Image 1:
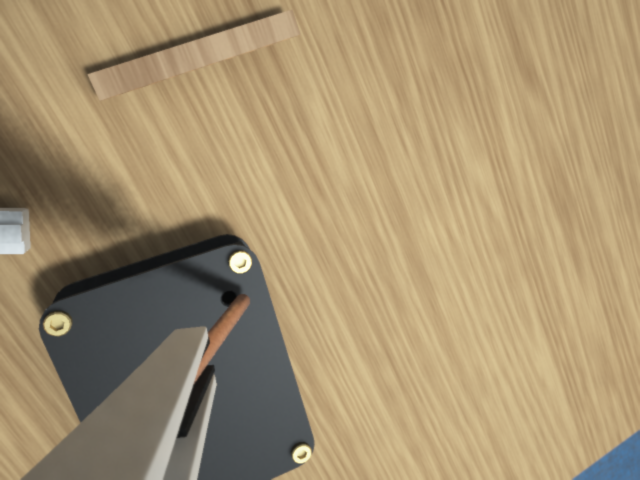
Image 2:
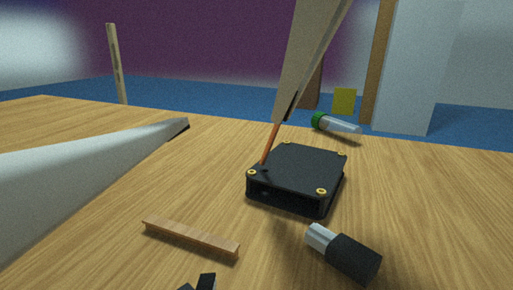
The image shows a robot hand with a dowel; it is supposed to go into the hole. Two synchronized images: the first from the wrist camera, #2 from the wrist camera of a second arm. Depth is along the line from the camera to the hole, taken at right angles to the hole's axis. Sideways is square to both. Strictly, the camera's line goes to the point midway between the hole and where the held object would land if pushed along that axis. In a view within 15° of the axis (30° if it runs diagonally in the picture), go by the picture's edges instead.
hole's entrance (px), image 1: (229, 298)
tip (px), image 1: (243, 300)
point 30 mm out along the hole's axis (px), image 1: (244, 337)
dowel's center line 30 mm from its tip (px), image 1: (213, 339)
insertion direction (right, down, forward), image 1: [-0.30, -0.19, 0.94]
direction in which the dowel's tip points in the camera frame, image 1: [0.06, -0.17, 0.98]
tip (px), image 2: (261, 163)
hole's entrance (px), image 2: (265, 170)
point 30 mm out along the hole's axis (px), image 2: (267, 132)
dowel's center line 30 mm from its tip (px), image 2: (274, 132)
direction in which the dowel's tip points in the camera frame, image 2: [-0.28, 0.75, 0.59]
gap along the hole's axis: 5 mm
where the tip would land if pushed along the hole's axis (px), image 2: (261, 169)
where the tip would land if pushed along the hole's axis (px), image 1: (240, 296)
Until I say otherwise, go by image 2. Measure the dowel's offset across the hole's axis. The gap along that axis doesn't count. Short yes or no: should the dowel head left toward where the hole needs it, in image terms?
No
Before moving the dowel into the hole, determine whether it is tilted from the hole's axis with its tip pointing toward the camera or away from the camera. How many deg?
away, 15 degrees
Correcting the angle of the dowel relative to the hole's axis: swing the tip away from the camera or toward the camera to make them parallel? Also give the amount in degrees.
toward, 15 degrees
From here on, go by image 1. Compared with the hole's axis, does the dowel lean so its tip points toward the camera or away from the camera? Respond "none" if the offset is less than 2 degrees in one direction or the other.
away
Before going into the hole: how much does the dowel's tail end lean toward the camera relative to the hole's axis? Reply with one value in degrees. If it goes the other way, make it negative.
10
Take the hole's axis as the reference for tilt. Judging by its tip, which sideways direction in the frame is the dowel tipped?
Right
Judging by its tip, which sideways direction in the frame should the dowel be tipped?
Left
